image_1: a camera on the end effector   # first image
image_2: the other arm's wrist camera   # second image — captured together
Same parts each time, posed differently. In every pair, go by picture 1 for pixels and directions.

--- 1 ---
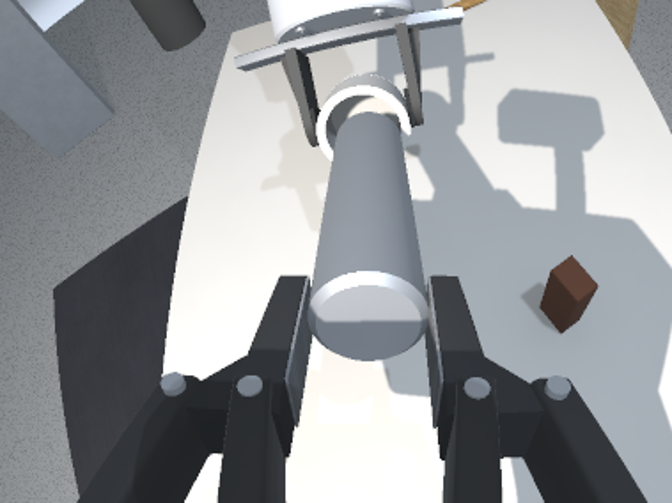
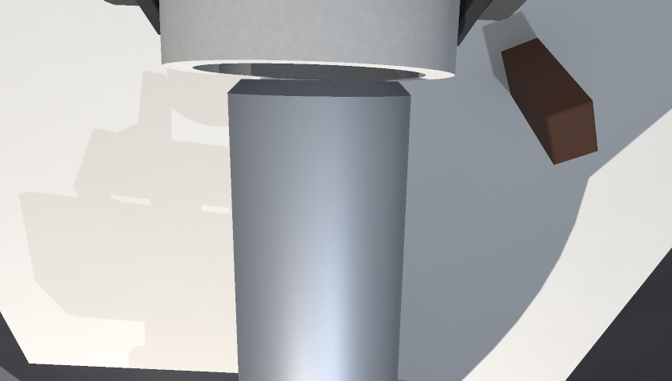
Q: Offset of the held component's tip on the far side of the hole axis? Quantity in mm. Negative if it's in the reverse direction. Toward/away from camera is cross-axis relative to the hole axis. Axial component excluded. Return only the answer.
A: +4.0
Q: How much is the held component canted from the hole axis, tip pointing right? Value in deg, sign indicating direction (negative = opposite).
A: -2
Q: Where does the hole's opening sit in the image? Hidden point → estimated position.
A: (363, 130)
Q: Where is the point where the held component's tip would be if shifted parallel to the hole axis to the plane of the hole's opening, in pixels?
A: (368, 140)

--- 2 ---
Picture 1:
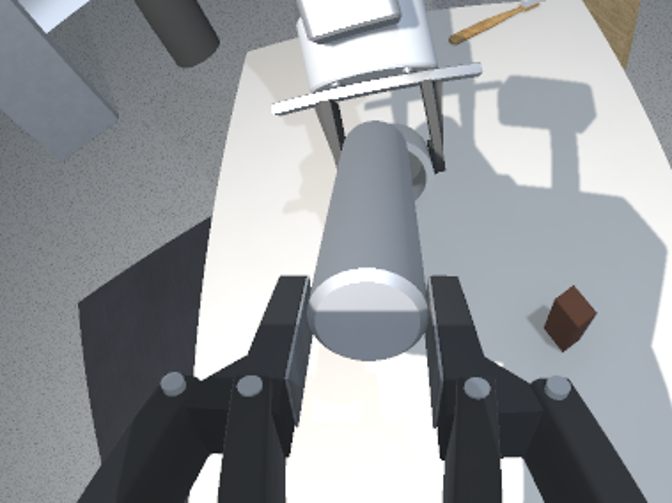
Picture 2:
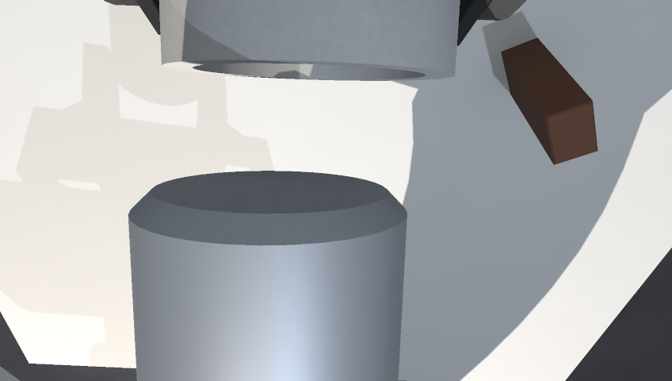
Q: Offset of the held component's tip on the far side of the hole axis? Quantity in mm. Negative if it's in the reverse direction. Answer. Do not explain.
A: -19.8
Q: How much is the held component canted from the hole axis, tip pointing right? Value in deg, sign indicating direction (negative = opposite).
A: 0
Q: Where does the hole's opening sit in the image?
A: (392, 179)
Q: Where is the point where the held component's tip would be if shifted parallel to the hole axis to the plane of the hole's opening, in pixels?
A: (375, 140)

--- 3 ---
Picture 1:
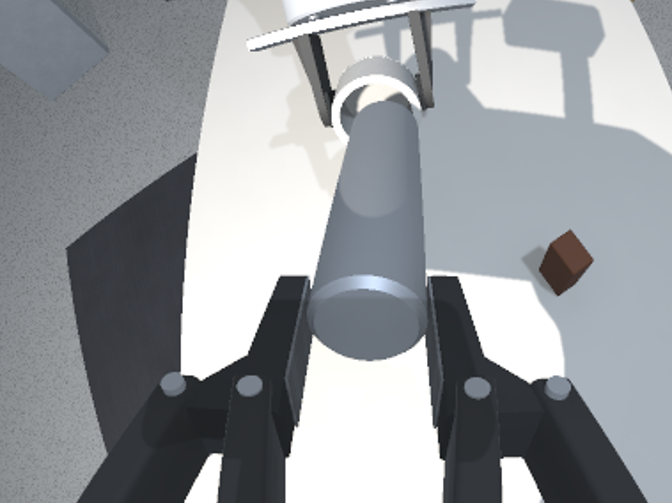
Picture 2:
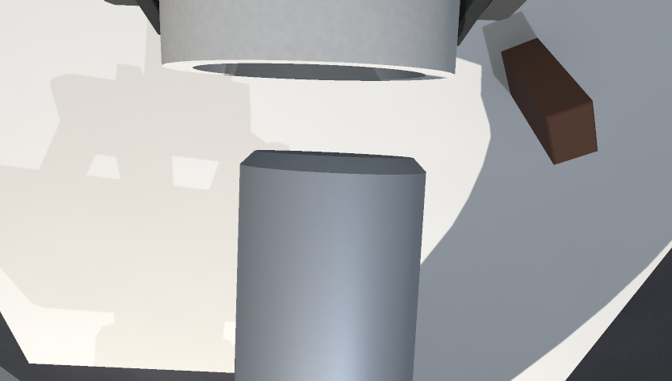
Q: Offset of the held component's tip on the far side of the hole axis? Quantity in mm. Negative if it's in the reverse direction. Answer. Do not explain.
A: +0.8
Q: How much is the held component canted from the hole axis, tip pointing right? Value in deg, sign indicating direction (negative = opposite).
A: +2
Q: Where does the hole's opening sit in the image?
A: (376, 116)
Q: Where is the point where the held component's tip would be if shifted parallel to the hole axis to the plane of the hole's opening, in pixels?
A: (385, 118)

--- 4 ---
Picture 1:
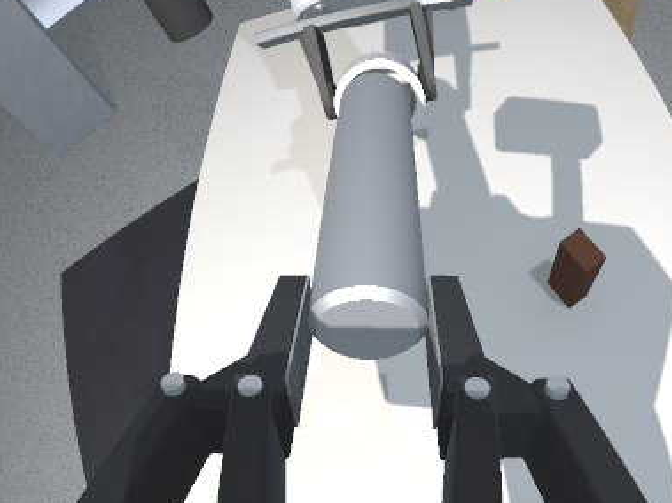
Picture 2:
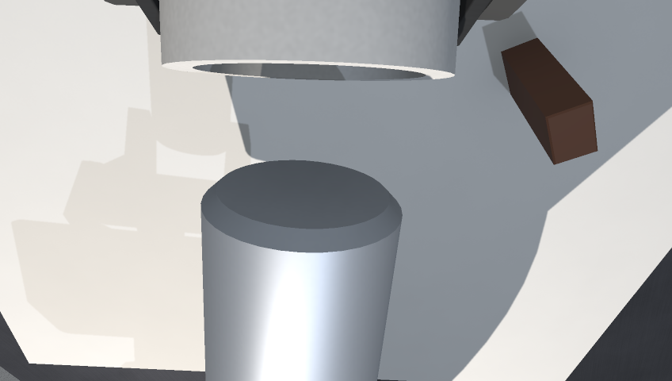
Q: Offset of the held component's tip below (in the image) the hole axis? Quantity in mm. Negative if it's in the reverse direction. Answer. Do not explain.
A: -4.6
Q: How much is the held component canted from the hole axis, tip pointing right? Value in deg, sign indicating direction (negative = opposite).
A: 0
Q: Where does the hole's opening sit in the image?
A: (379, 102)
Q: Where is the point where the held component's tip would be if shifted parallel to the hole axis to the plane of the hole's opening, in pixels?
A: (375, 92)
